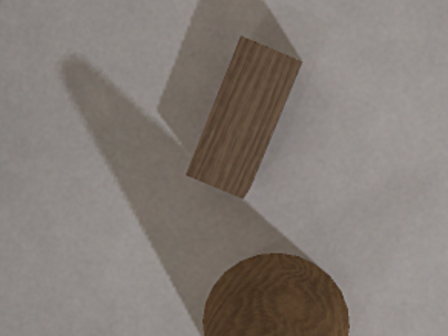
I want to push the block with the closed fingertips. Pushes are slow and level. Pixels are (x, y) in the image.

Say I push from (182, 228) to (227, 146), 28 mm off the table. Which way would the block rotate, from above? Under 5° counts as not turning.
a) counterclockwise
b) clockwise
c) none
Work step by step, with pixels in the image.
In the image, it goes mostly up.
The center of mass is at (246, 116).
The push's line passes through the center of mass.
Pushing up, through the center of mass, slides it with almost no turn.
Answer: c
